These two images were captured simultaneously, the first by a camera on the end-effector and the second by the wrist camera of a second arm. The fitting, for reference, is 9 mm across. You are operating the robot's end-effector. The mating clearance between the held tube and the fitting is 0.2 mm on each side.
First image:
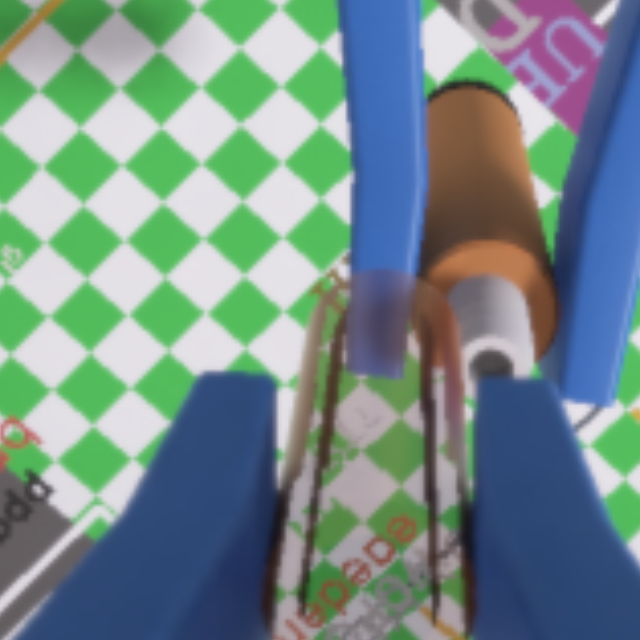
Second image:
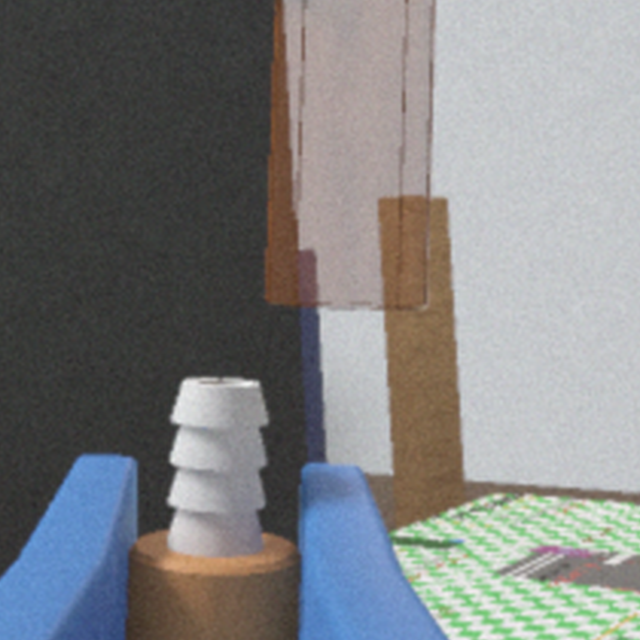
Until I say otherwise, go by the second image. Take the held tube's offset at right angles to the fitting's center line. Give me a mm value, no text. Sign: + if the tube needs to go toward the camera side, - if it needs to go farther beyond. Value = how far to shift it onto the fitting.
-4.3
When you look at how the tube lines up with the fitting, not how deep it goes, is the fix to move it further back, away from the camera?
Yes
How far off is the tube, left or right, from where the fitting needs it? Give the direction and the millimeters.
11.2 mm right
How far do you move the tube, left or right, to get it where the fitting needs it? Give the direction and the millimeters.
11.2 mm left
